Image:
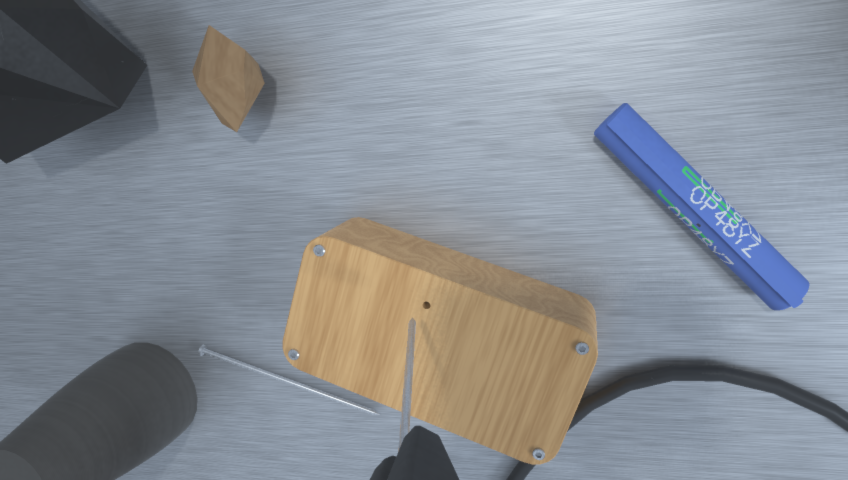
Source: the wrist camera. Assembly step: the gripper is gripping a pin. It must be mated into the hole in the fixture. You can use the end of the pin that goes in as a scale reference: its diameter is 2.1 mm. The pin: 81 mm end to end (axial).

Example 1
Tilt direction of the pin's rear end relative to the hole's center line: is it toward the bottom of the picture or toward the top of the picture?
down

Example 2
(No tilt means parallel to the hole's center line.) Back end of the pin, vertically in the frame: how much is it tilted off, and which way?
4°, down

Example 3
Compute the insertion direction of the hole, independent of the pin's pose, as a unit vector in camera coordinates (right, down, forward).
[0.25, -0.24, 0.94]

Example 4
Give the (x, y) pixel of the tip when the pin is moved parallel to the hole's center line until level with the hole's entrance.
[423, 303]

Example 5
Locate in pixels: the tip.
[412, 317]

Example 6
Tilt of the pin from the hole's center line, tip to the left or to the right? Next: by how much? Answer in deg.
left, 14 degrees

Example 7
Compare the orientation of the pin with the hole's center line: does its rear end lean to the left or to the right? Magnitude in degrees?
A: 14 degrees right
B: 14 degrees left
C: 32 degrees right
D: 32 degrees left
A

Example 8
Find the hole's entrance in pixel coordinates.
[426, 305]

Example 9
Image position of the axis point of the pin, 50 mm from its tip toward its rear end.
[405, 416]
